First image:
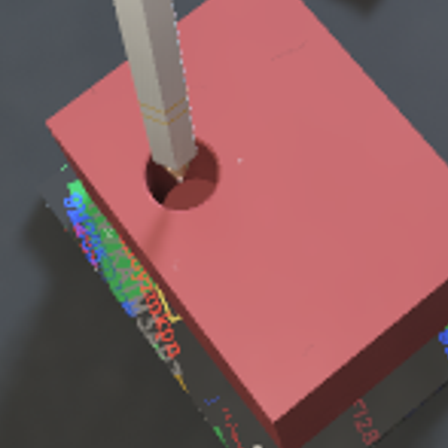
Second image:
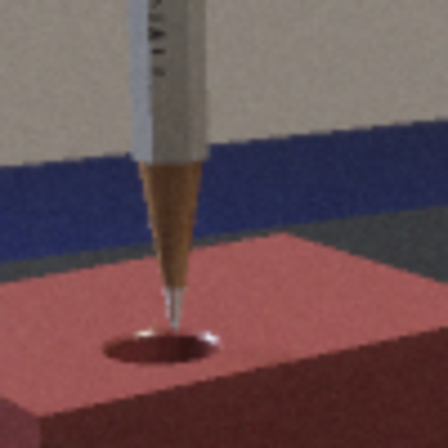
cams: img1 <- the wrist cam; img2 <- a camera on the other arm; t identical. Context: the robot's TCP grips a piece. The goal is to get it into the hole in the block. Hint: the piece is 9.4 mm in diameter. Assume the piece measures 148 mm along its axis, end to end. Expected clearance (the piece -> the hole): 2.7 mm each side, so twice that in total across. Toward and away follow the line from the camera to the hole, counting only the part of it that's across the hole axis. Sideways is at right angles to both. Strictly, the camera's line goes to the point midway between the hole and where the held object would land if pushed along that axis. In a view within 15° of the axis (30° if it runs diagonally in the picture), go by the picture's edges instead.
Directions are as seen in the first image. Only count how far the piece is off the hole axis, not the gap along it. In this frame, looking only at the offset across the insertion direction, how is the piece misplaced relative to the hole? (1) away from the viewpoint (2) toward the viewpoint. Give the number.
2
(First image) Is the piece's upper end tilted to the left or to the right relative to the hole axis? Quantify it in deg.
2.7° right
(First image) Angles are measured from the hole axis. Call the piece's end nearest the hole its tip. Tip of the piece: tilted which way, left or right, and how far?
2.7° to the left
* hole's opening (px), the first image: (181, 173)
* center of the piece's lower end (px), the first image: (180, 178)
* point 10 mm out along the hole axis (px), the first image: (175, 158)
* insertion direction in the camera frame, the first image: [0.11, 0.45, 0.89]
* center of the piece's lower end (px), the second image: (175, 328)
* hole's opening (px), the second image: (161, 346)
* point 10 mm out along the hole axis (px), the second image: (159, 271)
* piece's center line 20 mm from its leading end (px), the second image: (171, 172)
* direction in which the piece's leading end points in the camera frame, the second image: [0.03, 0.93, 0.37]
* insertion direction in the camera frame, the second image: [0.03, 0.91, 0.41]
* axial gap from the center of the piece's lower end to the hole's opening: 2.4 mm
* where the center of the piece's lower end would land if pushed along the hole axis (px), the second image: (175, 346)
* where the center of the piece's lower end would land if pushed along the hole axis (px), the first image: (181, 182)
